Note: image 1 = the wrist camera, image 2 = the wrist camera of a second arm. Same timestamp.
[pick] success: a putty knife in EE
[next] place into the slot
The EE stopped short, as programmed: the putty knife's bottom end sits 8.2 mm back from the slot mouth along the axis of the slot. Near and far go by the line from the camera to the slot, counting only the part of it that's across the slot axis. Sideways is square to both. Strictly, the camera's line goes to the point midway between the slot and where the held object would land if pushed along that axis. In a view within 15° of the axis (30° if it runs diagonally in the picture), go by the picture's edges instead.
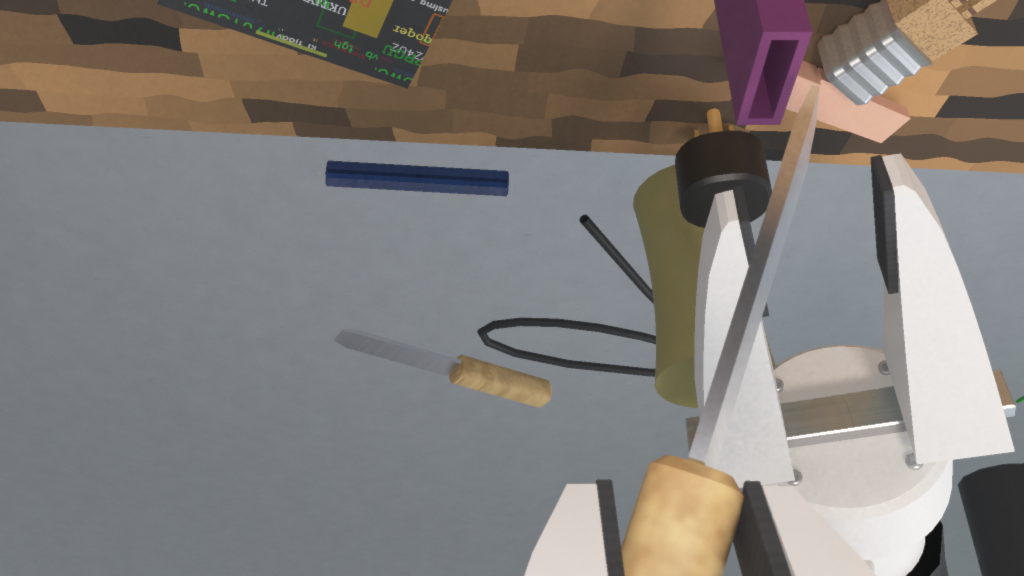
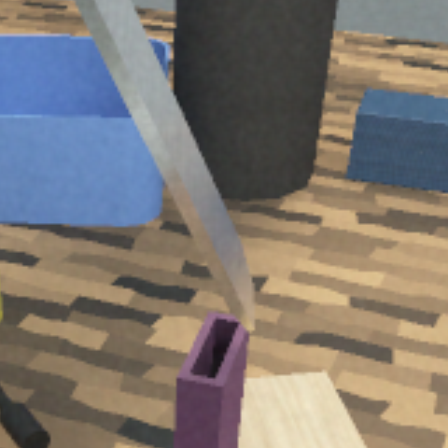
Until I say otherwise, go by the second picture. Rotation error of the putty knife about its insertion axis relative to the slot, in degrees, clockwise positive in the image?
-13

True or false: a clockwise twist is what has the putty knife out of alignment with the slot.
False

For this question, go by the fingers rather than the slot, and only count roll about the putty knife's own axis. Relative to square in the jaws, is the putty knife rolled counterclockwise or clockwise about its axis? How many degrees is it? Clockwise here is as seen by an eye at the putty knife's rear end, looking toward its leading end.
Counterclockwise, 16°

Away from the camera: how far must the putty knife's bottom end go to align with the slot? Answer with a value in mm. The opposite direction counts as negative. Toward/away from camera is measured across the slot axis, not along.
-1

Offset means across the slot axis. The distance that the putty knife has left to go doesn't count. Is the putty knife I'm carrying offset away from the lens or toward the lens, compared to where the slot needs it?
It's offset away from the lens.

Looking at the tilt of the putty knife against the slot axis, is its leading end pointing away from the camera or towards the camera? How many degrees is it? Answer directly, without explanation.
Away, 13°

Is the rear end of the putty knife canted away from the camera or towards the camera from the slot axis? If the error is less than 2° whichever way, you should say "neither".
Towards

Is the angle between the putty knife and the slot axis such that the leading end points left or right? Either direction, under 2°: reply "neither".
Right

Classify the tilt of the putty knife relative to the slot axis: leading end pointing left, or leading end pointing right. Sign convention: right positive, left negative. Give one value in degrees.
23
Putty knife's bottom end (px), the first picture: (814,104)
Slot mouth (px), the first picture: (772,81)
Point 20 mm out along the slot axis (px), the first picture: (790,166)
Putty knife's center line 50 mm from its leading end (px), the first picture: (730,374)
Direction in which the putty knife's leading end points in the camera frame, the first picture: [0.35, -0.90, 0.27]
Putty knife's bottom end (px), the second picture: (250,307)
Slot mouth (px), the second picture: (215,347)
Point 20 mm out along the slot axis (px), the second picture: (222,250)
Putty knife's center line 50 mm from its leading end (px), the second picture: (135,66)
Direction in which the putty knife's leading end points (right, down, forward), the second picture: [0.42, 0.62, 0.66]
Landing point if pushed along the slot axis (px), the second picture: (247,345)
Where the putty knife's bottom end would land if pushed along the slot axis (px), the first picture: (805,71)
